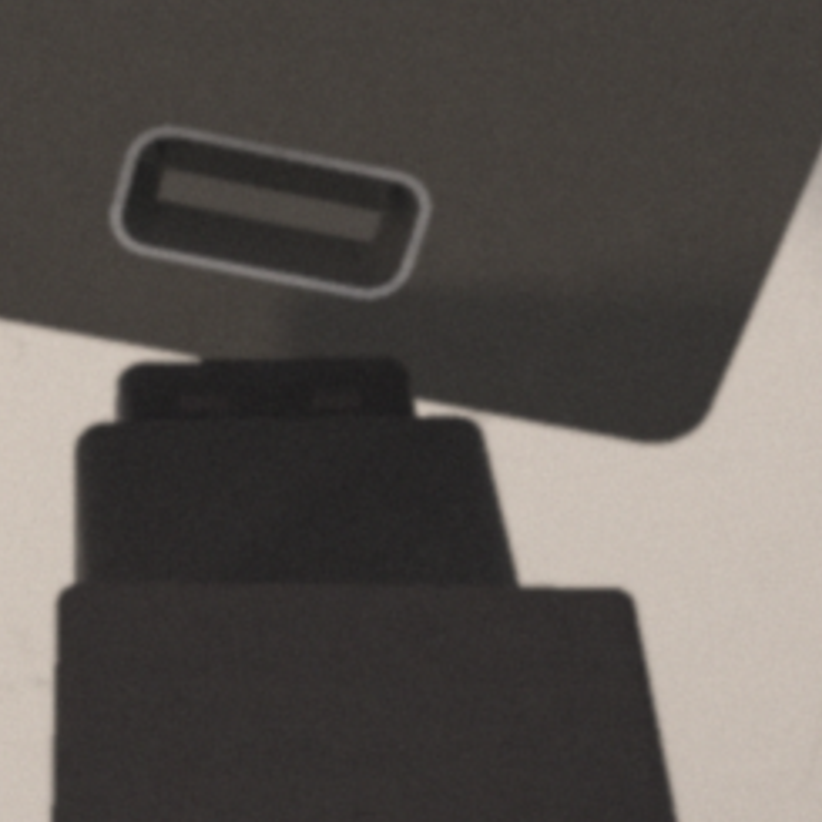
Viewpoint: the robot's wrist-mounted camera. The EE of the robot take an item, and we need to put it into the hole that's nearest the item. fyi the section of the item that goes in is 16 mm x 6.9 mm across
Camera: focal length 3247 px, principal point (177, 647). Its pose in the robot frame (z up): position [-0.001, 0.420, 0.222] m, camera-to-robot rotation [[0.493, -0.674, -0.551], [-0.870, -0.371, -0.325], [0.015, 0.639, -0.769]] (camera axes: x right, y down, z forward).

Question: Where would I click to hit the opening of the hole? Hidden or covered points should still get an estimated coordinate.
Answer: (270, 213)

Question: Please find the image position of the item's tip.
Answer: (261, 408)

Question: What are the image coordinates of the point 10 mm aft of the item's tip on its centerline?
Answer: (277, 518)

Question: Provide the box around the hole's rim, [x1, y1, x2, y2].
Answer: [113, 128, 429, 295]

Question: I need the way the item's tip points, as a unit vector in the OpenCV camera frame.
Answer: [-0.06, -0.62, 0.78]

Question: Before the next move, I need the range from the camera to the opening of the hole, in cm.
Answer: 18.7 cm

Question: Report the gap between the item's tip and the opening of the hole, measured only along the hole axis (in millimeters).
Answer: 14.6

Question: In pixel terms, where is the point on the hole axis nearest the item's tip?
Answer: (280, 358)

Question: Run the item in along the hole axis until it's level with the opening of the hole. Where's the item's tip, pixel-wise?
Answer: (252, 262)

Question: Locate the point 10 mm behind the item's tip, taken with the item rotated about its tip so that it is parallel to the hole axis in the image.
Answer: (267, 521)

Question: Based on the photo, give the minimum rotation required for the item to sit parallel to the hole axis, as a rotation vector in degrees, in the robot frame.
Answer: [-2, -2, 0]

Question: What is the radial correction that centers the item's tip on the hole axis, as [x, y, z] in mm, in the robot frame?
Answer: [3.3, 0.8, 0.0]

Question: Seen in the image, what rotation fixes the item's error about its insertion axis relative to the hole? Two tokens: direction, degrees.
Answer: clockwise 12

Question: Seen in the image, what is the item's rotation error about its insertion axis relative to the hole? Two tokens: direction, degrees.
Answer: anticlockwise 12

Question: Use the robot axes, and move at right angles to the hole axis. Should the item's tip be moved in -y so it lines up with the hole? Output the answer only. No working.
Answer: no

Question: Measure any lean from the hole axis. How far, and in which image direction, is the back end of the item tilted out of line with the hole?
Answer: 3° to the right

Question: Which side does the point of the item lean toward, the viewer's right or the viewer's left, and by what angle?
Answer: The viewer's left, 3°

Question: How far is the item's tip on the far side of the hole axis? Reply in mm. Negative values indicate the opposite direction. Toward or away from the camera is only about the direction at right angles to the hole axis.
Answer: 3.2

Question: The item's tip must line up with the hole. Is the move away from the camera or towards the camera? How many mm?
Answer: 3.2 mm towards

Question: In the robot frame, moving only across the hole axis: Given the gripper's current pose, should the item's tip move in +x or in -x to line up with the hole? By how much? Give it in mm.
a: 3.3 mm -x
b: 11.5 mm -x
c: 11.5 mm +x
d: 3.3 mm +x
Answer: d

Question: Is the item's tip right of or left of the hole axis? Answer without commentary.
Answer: left

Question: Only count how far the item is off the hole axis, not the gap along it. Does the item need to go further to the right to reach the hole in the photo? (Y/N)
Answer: Y
